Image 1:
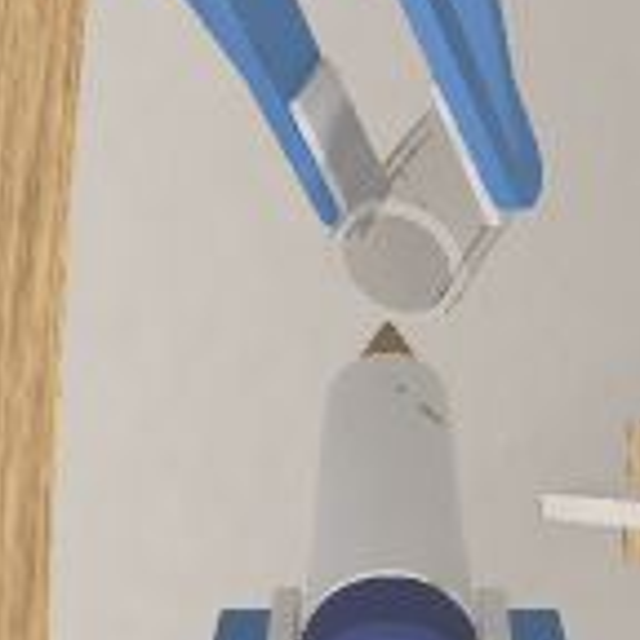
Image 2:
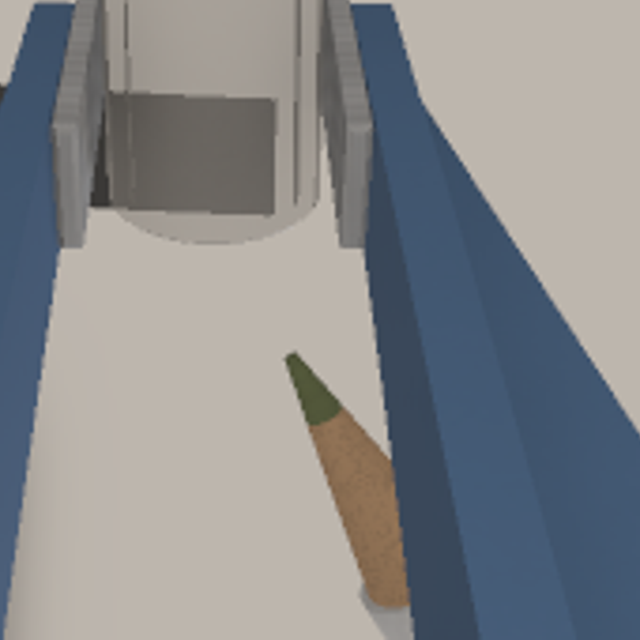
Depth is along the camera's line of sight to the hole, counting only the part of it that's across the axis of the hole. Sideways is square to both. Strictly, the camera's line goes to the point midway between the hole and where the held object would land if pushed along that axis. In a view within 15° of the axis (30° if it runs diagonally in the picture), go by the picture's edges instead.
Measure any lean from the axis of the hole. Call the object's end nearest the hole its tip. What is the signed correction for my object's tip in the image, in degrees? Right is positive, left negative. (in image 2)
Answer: 27°
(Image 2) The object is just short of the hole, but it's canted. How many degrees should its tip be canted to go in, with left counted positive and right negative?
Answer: -27°
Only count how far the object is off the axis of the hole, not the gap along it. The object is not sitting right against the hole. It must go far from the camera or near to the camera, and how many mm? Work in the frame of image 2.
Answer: Far from the camera, by 1.2 mm.
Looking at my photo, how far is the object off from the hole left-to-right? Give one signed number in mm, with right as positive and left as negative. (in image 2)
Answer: +7.9 mm
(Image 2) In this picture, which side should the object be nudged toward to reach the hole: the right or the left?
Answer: It should be nudged toward the left.
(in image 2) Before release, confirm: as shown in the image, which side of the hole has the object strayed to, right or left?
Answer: Right
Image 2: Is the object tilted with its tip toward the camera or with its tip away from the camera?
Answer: It's tilted 11° with its tip away from the camera.
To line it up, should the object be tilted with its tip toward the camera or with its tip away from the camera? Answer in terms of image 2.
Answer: Tilt it 11° with its tip toward the camera.
